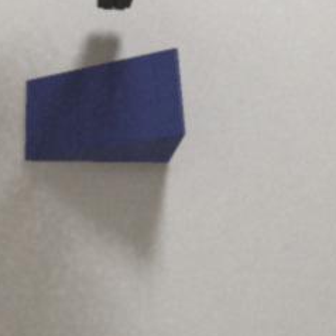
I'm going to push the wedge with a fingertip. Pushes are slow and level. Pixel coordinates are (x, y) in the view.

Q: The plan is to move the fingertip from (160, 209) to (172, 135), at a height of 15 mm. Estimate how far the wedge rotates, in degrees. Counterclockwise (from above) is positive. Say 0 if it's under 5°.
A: 16
